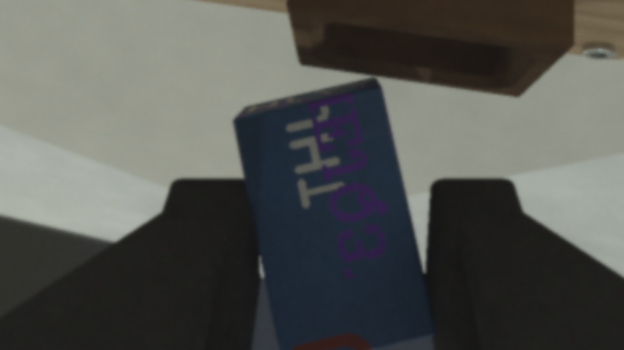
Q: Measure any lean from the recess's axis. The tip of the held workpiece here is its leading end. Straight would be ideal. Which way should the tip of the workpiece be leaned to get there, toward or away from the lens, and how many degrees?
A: Away from the lens, 20.4°

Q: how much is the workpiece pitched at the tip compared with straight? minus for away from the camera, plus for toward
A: +20.4°

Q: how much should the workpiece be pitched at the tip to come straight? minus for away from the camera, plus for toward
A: -20.4°

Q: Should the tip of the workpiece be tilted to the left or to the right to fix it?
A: The tip should be tilted to the right.

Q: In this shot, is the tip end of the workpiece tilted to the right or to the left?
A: It's tilted to the left.

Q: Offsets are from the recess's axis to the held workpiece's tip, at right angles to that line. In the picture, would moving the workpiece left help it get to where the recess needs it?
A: No

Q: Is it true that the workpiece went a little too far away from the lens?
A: Yes

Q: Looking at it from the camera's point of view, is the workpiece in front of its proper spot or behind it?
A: behind
